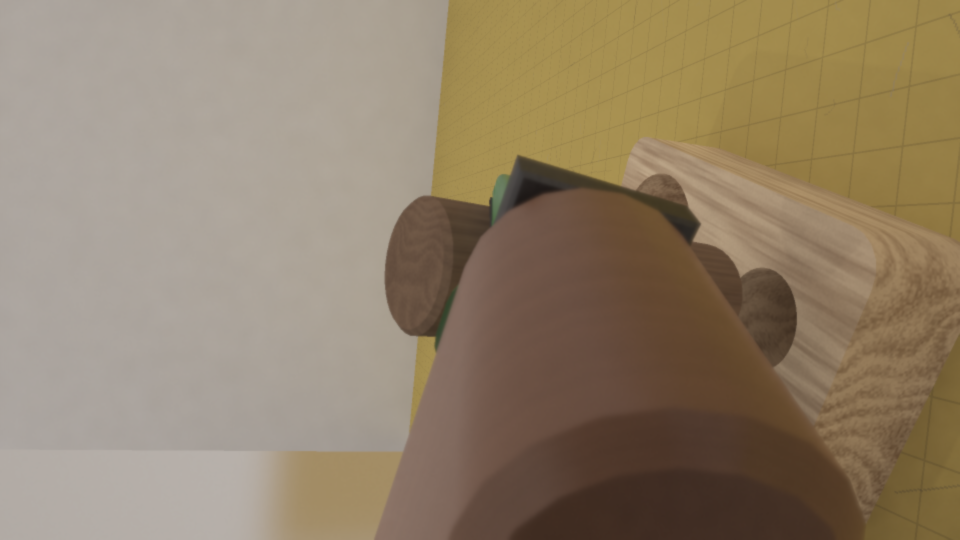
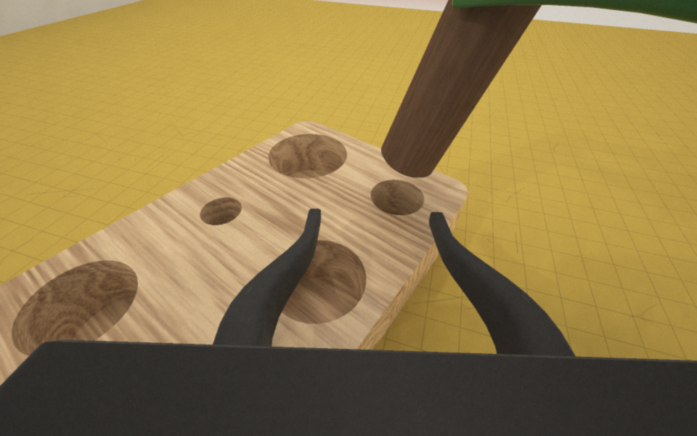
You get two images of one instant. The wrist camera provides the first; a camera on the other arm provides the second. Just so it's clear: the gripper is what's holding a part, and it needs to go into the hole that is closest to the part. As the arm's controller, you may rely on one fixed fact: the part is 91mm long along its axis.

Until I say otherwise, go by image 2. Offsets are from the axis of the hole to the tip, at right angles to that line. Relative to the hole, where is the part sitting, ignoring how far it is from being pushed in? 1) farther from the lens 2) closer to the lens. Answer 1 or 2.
1

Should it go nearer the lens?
Yes

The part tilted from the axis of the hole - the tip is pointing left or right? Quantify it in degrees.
Left, 16 degrees

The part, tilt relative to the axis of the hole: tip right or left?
Left

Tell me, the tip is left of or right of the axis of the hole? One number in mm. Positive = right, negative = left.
+1.4

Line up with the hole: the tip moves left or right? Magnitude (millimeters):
Left, 1.4 mm
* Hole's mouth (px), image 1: (758, 319)
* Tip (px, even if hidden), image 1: (699, 296)
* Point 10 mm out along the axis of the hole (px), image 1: (729, 316)
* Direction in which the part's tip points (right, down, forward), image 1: [0.84, 0.09, 0.53]
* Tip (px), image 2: (406, 159)
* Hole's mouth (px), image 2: (397, 196)
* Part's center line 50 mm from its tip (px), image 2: (458, 65)
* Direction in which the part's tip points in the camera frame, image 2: [-0.29, 0.63, 0.72]
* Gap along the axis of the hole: 21.3 mm
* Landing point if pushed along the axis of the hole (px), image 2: (400, 190)
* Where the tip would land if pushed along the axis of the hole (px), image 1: (762, 301)
